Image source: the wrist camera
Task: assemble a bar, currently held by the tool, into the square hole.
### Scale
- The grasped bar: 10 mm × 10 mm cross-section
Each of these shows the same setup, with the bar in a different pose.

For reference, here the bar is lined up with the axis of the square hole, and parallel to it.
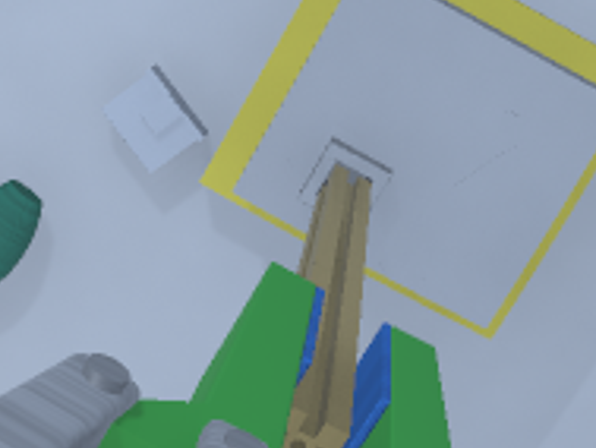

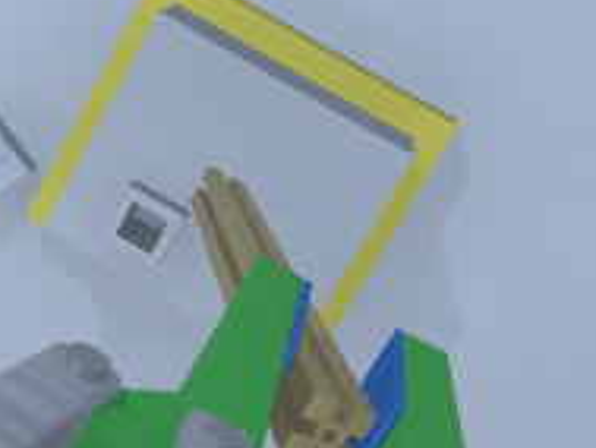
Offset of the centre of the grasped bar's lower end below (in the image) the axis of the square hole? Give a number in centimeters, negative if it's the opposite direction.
-1.41
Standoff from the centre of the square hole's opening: 1.24 cm

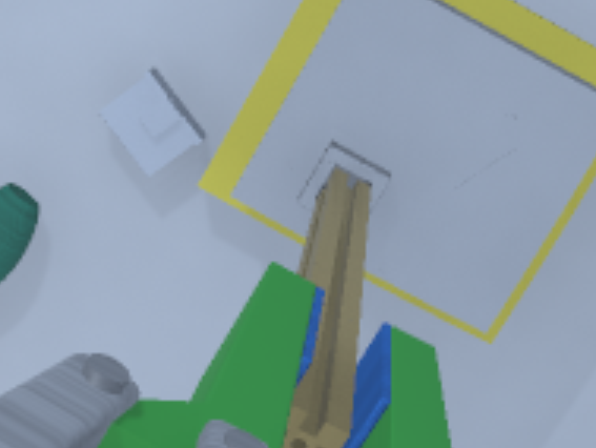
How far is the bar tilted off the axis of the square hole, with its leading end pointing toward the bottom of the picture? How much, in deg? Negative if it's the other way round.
0
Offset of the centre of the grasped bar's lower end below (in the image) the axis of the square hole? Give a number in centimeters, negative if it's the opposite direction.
0.04
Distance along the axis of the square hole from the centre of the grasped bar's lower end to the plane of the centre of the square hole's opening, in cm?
Unclear from nearly end-on: about 0.00 to 1.20 cm. A side view would help.

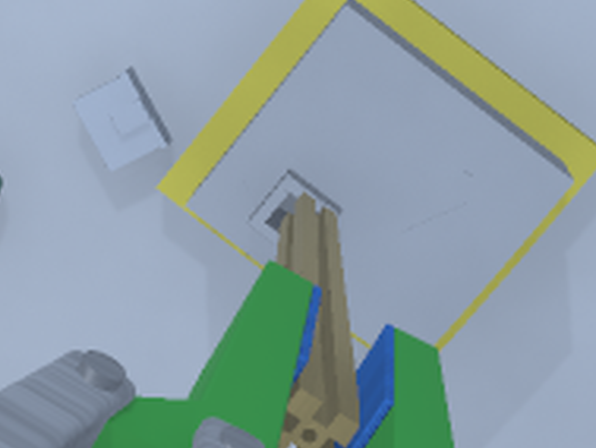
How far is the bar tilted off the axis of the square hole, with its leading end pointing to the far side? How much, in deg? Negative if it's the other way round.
5
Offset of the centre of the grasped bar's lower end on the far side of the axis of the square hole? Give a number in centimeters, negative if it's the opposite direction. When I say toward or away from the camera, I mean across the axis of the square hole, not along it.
-0.44
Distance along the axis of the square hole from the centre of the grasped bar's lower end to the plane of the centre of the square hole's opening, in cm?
Unclear at this size: about 0.00 to 2.10 cm. A closer look would help.

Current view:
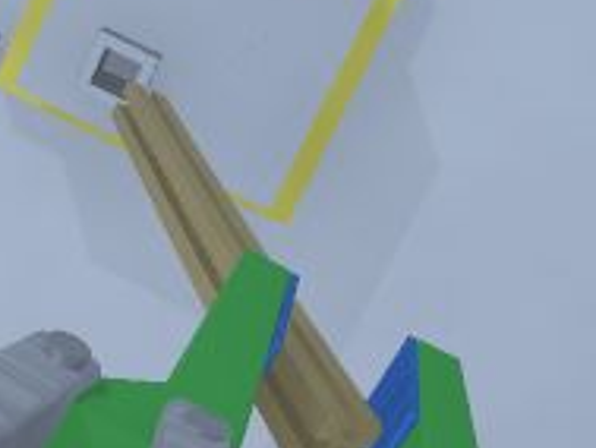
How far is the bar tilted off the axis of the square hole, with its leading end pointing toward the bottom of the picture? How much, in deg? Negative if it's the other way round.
-8
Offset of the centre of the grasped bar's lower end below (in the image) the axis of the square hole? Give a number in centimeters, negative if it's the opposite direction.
0.34
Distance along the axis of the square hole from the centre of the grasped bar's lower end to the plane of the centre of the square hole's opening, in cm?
Unclear from nearly end-on: about 0.30 to 3.40 cm. A side view would help.

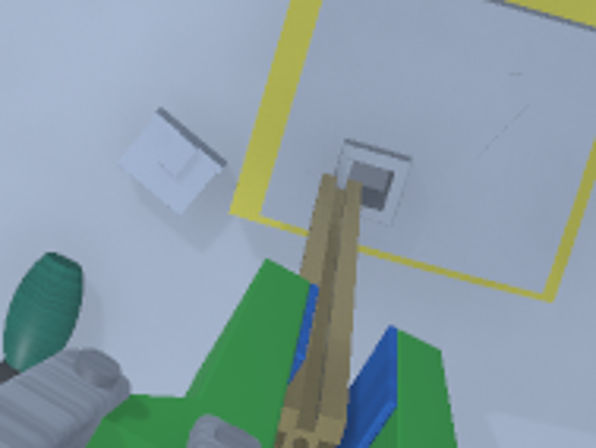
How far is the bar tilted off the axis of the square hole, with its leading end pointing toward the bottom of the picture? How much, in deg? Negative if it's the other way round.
1
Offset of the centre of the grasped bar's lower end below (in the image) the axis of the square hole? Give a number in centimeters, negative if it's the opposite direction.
0.27
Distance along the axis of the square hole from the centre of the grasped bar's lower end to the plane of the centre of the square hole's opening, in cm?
Unclear from nearly end-on: about 0.00 to 1.20 cm. A side view would help.

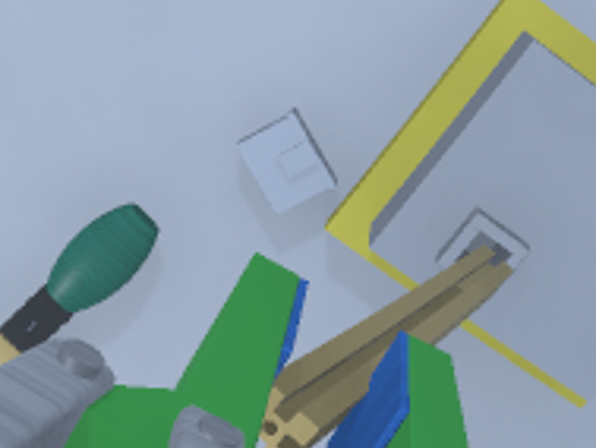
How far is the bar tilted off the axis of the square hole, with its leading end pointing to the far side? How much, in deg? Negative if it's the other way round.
13
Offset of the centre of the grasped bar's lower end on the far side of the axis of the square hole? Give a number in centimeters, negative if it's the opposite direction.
-0.02
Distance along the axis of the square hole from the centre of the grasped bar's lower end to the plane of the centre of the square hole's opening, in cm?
Unclear at this size: about 0.00 to 2.40 cm. A closer look would help.

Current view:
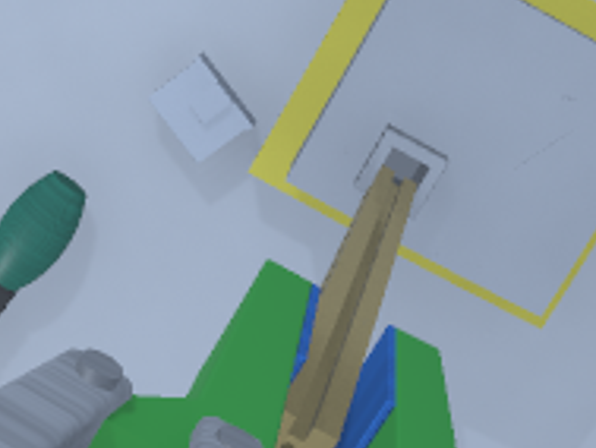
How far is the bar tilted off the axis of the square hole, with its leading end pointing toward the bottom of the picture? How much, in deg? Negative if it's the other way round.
0
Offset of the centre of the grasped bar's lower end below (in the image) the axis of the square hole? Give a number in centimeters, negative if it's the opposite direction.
0.39
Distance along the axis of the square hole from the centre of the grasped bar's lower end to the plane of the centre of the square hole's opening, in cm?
Unclear from nearly end-on: about 0.00 to 1.20 cm. A side view would help.
